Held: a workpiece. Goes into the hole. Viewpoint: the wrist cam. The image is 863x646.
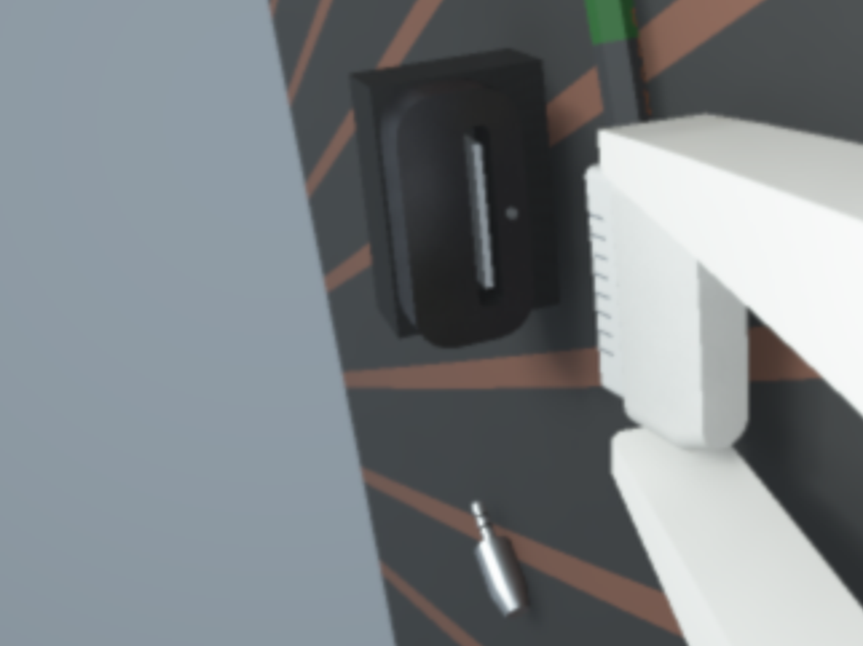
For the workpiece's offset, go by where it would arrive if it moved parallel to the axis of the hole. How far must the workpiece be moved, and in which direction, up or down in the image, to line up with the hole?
2.8 mm down
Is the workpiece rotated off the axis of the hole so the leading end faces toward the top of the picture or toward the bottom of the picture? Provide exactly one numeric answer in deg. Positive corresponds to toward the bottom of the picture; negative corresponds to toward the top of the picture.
4.3
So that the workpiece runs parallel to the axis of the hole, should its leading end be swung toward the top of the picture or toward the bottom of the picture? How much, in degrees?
4.3 deg up
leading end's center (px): [606, 278]
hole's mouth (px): [484, 218]
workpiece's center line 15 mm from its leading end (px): [667, 303]
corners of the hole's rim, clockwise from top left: [463, 128], [488, 123], [504, 303], [480, 308]
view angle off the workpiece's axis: 36.4 deg
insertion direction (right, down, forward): [-0.15, -0.18, 0.97]
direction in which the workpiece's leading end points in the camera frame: [-0.28, -0.11, 0.95]
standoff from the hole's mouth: 43.6 mm
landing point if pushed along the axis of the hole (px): [503, 202]
